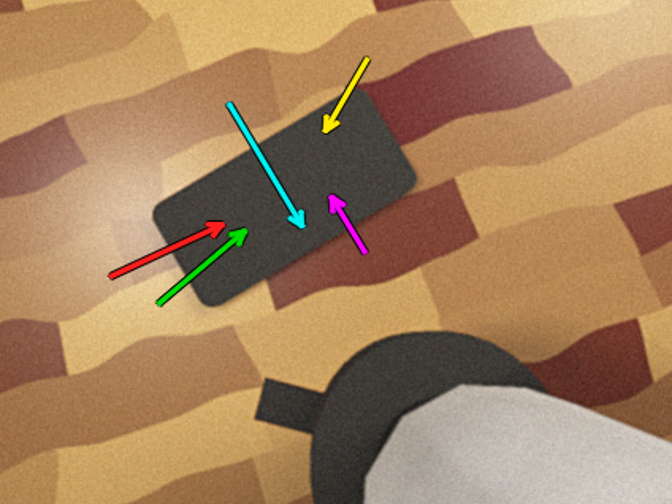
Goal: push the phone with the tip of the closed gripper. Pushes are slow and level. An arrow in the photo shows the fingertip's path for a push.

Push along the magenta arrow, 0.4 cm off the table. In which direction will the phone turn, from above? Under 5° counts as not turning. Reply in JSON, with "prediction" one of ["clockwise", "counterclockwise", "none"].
{"prediction": "counterclockwise"}
